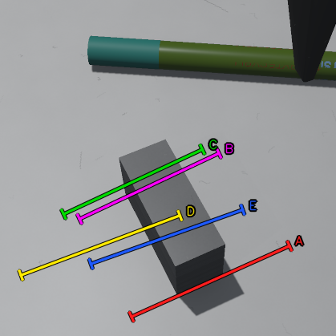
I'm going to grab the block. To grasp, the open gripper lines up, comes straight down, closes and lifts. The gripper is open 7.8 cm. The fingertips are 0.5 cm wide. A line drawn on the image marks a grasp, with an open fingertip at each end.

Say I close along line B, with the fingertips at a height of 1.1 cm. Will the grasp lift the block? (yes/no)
yes
